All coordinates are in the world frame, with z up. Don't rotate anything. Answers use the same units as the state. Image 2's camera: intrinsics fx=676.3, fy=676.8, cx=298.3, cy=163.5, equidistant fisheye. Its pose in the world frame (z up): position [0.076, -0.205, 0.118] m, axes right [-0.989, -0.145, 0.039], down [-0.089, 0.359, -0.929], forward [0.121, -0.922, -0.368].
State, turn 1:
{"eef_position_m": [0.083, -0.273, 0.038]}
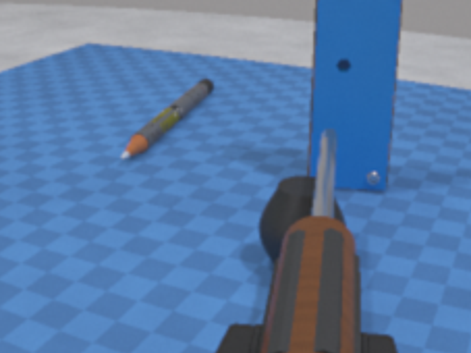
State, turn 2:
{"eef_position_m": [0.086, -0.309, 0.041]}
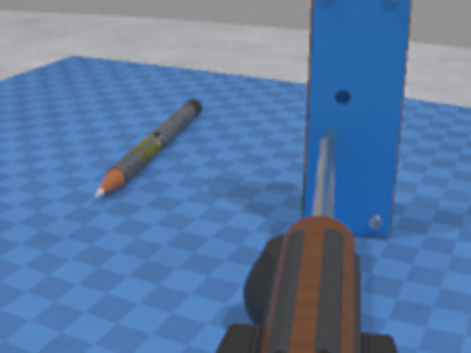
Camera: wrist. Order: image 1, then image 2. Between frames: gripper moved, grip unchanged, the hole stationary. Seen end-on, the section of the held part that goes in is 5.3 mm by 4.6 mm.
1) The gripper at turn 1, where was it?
[0.083, -0.273, 0.038]
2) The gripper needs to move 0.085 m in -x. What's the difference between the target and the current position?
[-0.085, 0.000, 0.000]
